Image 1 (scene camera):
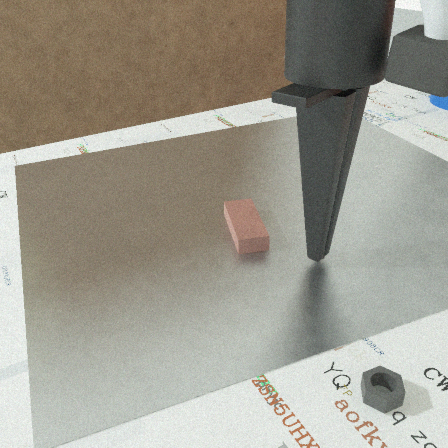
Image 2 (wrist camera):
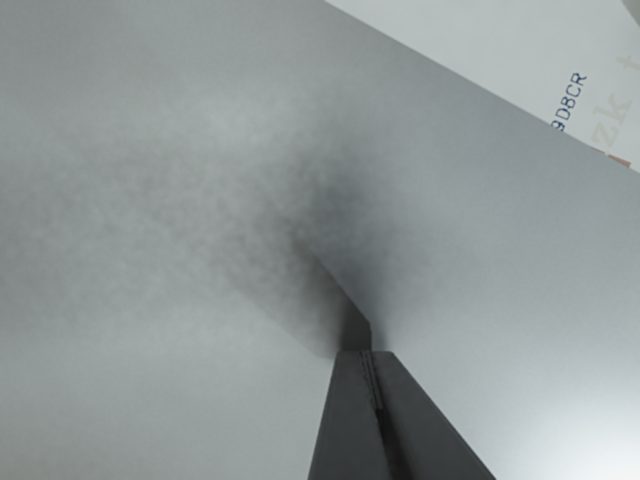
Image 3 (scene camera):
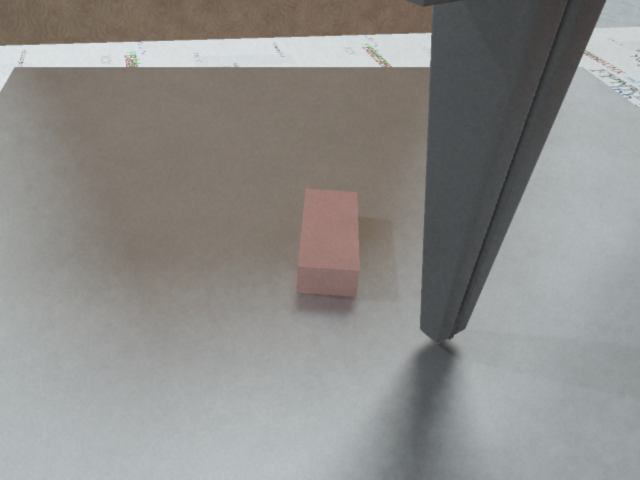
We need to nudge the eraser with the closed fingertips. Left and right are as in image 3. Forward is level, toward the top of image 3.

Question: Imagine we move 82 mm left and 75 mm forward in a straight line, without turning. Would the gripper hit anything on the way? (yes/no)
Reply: yes
